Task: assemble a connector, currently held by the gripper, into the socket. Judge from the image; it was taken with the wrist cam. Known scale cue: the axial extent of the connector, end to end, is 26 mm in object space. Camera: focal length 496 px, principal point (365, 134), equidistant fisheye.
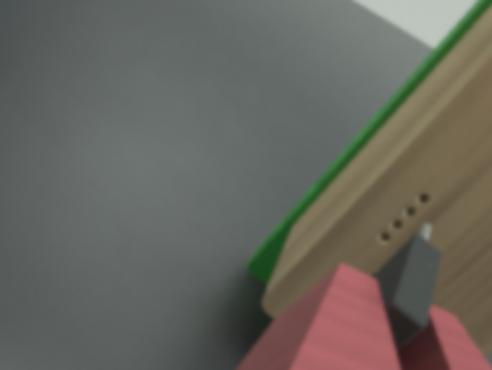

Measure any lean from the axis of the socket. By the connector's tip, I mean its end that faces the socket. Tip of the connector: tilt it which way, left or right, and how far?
8° to the left
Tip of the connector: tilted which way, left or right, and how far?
8° to the right
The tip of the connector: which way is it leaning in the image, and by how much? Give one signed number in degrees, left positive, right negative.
-8°
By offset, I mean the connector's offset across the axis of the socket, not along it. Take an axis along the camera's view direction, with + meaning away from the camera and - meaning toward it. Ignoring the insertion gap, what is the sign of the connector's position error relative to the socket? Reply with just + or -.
-
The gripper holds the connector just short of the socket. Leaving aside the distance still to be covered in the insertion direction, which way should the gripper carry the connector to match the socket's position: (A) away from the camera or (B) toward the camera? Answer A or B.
A
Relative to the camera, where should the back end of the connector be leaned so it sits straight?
Away from the camera
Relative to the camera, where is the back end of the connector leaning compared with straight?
Toward the camera
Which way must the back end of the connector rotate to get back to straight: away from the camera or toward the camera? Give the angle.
Away from the camera, 6°
